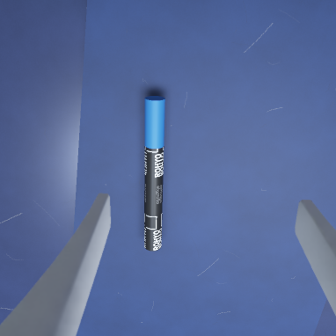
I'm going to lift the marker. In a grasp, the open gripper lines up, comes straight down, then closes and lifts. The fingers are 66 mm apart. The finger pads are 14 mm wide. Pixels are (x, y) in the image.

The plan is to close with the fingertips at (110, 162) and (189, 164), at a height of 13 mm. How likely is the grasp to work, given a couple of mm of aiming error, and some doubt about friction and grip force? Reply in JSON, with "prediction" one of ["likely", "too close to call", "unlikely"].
{"prediction": "too close to call"}
